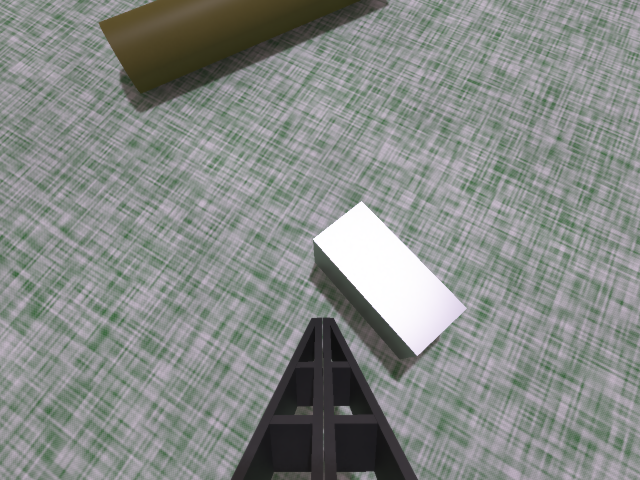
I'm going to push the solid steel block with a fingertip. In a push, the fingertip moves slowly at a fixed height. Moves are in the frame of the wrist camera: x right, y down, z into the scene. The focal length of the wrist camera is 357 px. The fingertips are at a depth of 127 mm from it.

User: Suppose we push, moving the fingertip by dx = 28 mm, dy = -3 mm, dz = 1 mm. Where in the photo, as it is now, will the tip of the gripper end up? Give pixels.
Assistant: (401, 324)

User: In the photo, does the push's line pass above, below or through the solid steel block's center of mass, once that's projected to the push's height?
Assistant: Below it

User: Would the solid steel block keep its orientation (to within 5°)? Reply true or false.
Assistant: false

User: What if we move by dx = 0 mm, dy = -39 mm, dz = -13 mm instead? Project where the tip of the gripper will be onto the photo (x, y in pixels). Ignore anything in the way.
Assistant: (323, 221)

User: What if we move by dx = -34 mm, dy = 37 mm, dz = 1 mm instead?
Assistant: (227, 435)

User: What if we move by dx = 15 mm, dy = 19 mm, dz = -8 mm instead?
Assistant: (367, 397)

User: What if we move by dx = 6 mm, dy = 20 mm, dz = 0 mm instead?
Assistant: (340, 388)
